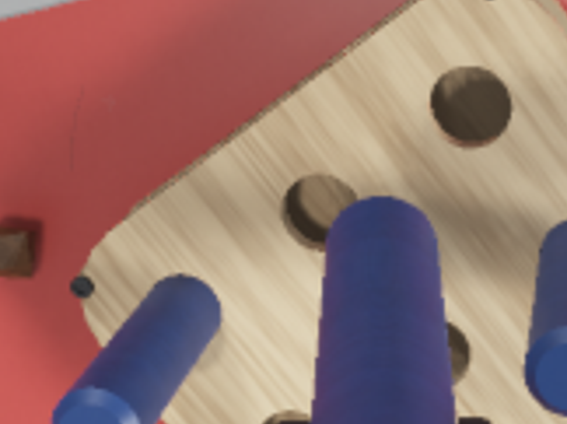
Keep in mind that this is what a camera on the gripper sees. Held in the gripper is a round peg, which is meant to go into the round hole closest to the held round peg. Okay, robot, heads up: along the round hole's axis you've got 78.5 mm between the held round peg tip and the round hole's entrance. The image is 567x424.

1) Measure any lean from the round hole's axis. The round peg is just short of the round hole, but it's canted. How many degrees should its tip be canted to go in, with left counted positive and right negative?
-8°

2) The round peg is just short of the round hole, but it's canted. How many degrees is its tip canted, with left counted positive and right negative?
+8°

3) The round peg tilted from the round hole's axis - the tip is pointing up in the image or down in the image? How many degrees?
Up, 2 degrees

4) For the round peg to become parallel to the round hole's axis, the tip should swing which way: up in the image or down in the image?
Down

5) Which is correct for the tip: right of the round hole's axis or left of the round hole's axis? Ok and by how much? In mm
Left, 5.4 mm

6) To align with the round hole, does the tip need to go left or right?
Right

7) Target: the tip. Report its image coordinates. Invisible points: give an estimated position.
(381, 244)

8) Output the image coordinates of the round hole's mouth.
(469, 107)

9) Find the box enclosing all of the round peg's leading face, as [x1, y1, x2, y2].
[340, 205, 422, 282]

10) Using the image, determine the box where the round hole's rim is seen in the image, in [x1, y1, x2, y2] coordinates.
[427, 65, 511, 148]

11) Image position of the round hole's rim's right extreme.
(511, 109)

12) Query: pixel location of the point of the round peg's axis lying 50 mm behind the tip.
(383, 401)

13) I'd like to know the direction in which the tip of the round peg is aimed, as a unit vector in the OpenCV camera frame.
[-0.02, -0.38, 0.93]

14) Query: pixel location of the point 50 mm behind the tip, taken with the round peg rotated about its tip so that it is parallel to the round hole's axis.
(316, 387)

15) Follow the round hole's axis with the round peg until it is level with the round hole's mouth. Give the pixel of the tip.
(440, 112)
